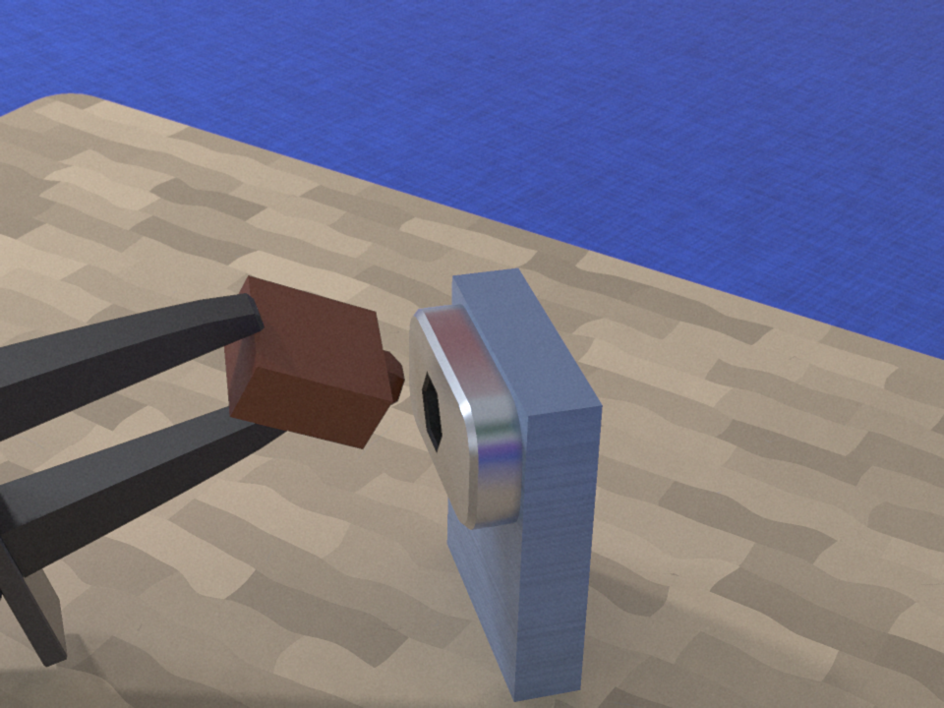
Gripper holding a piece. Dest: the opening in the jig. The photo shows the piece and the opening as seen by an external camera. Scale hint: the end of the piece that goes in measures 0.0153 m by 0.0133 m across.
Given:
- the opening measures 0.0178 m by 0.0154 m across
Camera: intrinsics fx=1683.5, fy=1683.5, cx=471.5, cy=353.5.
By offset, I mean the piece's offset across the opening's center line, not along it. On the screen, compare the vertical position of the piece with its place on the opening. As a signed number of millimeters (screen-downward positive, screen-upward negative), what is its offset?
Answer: -7.3 mm
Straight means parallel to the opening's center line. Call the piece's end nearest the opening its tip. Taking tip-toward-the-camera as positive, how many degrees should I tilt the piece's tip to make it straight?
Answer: 13 degrees
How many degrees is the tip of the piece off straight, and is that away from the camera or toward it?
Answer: 13°, away from the camera
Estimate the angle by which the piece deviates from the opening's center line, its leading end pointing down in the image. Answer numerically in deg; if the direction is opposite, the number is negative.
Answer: 21
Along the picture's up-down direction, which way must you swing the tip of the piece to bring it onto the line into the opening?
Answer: Upward
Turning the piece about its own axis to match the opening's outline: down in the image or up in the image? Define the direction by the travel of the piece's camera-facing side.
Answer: up
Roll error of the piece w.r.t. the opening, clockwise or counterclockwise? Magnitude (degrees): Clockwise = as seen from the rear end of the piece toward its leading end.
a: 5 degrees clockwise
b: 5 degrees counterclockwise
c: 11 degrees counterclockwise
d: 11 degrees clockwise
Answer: d
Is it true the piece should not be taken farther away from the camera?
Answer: Yes
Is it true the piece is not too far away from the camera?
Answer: No
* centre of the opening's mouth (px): [431, 412]
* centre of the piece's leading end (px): [395, 386]
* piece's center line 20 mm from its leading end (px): [318, 365]
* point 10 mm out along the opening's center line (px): [390, 418]
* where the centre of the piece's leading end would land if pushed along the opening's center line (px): [420, 382]
